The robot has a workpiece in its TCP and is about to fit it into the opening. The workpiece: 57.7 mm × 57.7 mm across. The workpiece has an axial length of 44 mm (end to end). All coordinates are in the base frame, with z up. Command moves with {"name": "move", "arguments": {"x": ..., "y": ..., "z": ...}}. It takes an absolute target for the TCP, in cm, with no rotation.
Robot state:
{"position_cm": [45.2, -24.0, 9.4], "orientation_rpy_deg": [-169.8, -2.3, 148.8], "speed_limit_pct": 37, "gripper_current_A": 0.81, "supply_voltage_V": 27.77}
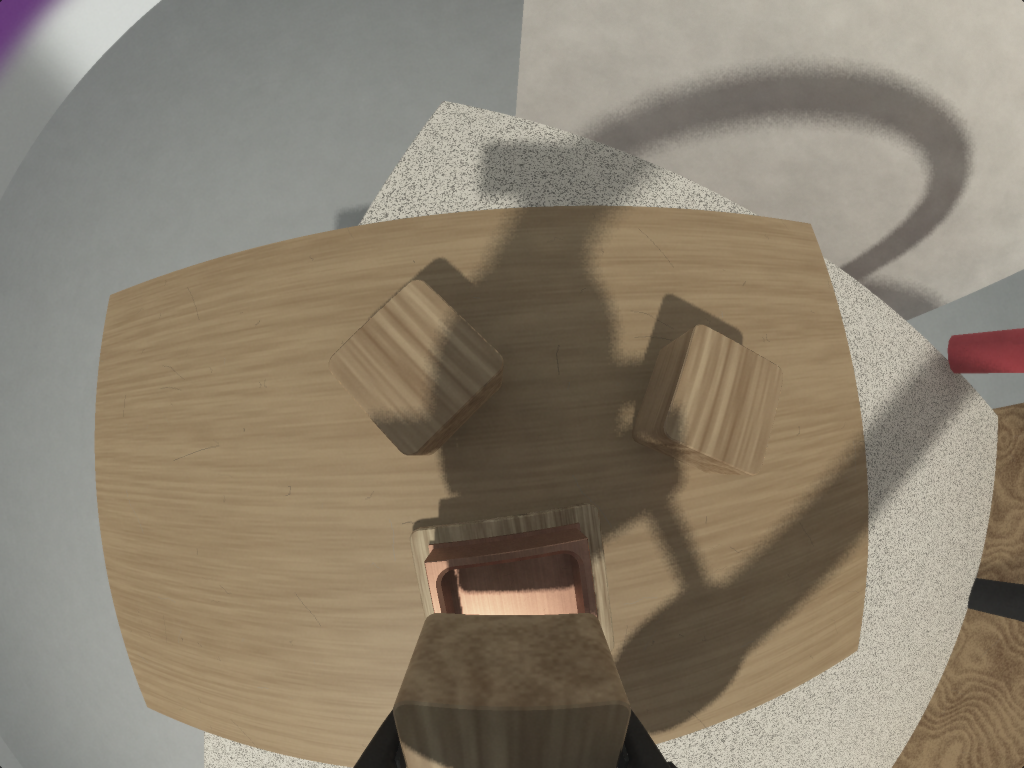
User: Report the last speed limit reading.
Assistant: 37%
